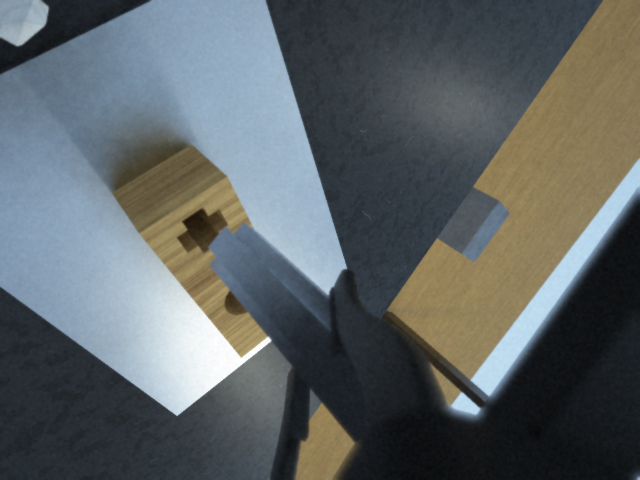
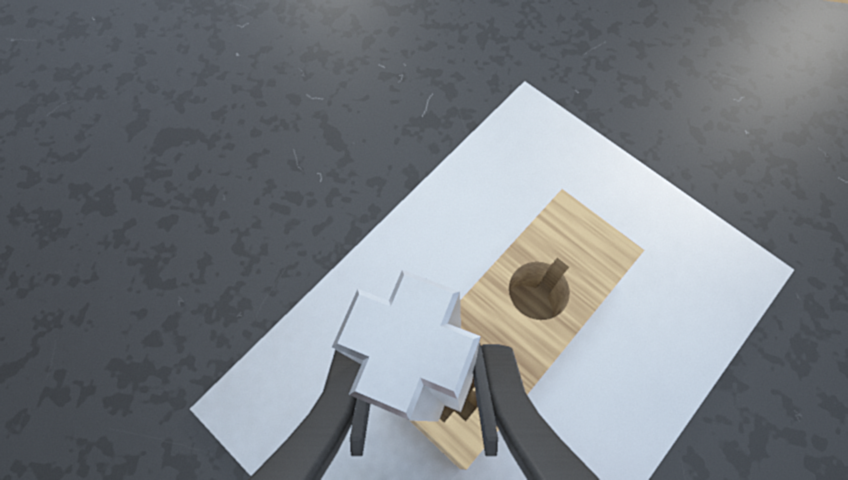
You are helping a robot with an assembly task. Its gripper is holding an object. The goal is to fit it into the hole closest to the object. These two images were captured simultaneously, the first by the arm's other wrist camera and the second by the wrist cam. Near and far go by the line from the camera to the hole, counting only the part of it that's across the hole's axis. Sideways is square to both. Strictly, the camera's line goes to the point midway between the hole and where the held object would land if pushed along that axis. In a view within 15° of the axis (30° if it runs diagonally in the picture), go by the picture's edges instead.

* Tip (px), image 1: (234, 248)
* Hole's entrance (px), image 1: (203, 231)
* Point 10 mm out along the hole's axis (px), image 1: (214, 243)
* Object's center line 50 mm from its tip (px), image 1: (311, 328)
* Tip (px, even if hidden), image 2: (435, 384)
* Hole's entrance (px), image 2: (452, 390)
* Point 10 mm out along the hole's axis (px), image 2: (454, 386)
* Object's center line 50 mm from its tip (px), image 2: (425, 369)
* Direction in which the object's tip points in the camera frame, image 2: [0.07, 0.31, 0.95]
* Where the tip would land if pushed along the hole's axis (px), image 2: (434, 393)
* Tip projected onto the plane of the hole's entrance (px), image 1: (206, 217)
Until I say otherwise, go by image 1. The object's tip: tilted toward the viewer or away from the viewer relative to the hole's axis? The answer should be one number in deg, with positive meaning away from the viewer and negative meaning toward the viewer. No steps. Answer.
6
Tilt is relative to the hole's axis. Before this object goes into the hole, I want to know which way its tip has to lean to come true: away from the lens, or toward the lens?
Toward the lens
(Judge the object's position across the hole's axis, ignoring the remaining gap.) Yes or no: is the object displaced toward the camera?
Yes
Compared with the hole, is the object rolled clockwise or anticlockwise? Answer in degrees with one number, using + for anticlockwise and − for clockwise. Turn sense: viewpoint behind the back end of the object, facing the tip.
20
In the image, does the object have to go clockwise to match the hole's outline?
Yes.
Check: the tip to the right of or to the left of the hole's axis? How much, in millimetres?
Right, 4.4 mm
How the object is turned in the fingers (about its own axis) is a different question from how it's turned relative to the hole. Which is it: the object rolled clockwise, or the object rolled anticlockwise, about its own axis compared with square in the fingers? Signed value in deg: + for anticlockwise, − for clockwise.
-22
